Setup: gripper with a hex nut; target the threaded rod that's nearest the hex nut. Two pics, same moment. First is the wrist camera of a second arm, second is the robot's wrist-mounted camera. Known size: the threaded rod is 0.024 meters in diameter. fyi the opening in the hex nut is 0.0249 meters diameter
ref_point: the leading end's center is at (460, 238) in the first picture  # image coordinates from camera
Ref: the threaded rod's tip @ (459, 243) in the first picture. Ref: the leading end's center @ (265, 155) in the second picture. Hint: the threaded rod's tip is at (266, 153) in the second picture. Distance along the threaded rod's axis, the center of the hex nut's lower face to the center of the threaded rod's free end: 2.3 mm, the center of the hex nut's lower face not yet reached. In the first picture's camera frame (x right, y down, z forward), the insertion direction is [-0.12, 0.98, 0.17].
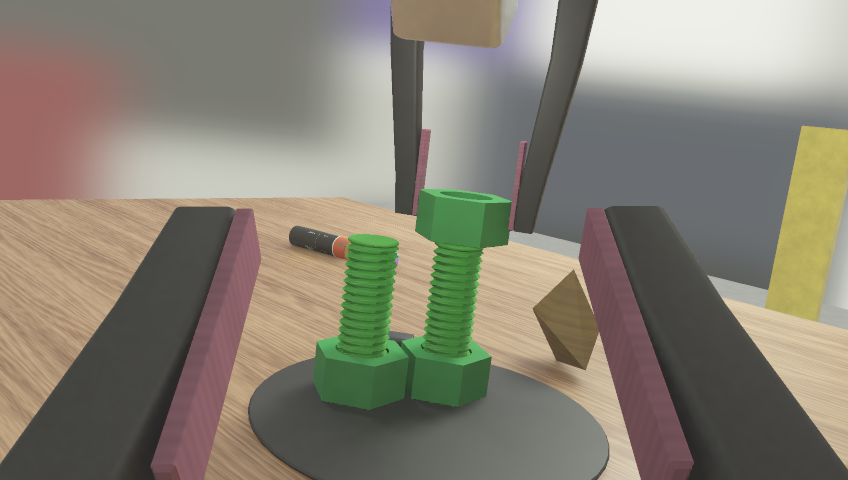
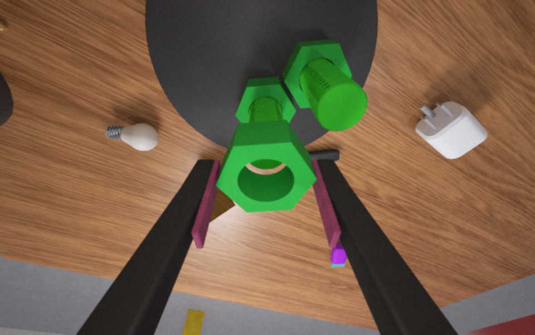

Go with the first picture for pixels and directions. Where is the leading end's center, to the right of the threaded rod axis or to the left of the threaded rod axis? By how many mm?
0 mm

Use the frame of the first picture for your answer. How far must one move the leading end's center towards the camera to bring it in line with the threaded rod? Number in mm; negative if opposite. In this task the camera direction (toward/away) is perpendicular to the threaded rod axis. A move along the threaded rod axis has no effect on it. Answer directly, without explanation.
0
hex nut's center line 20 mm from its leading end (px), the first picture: (466, 196)
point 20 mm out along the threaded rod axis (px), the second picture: (266, 177)
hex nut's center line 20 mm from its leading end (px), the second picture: (265, 181)
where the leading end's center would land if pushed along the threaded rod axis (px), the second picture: (265, 153)
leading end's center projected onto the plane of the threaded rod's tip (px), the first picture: (460, 243)
